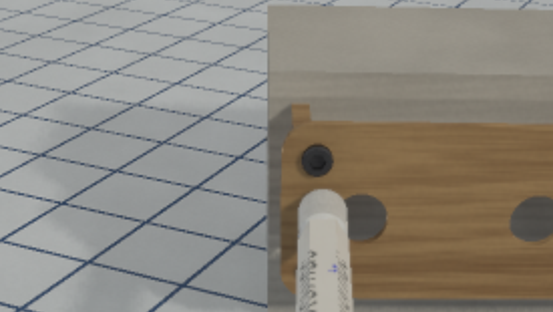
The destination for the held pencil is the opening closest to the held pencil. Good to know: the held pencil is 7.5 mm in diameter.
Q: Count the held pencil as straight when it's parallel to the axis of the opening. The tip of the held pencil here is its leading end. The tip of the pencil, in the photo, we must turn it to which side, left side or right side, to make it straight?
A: left

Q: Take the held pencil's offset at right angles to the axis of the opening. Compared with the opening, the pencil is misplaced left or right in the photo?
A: Left

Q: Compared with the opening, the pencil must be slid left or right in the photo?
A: Right

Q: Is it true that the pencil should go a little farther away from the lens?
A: Yes

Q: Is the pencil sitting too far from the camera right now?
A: No
